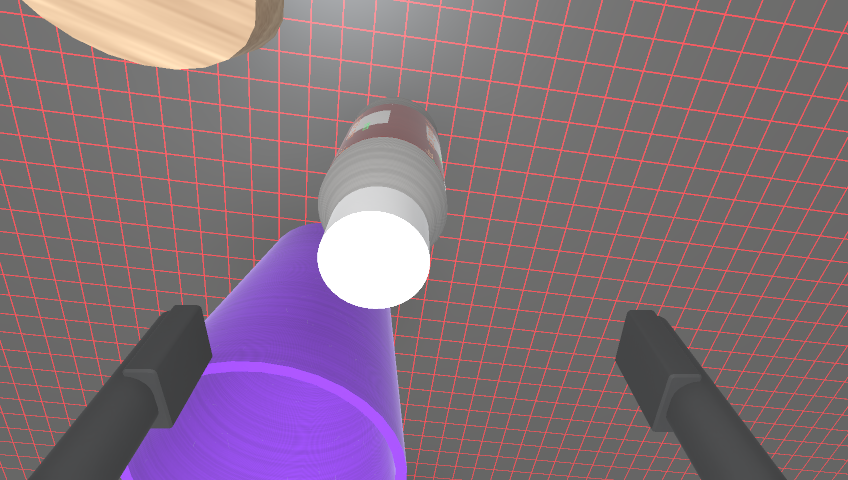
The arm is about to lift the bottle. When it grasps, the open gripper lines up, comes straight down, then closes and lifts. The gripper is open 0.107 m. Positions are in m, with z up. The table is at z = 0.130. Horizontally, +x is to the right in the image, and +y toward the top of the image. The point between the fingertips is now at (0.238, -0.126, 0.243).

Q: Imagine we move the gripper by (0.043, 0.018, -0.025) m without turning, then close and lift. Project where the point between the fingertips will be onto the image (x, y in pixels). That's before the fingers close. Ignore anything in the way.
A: (565, 229)

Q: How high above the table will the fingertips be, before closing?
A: 0.088 m

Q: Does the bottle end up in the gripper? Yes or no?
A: No

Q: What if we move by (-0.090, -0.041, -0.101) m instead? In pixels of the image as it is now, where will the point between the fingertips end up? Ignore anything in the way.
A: (231, 271)

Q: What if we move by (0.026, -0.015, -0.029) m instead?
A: (497, 314)

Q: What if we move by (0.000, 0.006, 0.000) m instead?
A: (415, 314)

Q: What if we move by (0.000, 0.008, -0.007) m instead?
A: (415, 293)

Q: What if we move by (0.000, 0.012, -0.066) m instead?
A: (416, 196)

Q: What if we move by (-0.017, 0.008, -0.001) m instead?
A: (348, 305)

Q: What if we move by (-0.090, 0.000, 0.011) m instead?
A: (36, 367)

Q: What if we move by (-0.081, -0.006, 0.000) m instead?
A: (110, 353)
